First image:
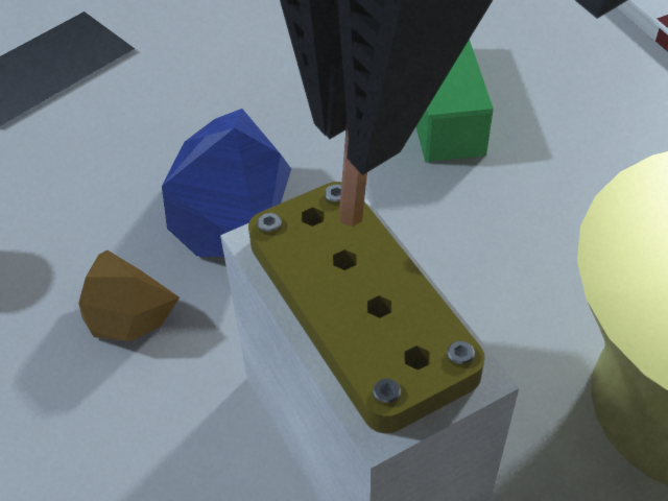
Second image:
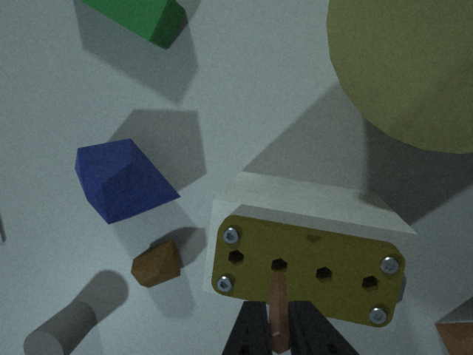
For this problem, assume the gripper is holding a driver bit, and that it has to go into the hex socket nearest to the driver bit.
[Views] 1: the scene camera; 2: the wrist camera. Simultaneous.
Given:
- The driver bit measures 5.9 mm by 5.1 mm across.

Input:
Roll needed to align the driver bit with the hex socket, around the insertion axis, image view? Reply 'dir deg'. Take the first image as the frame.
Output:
cw 8
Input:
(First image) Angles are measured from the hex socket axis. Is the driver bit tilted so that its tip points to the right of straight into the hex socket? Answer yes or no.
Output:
no
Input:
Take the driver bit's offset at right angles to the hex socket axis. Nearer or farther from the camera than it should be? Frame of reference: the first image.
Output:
farther
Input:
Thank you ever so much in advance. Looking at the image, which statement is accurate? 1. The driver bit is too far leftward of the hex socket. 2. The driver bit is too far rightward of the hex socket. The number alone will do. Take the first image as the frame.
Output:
2
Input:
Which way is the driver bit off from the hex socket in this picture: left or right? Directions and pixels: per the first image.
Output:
right
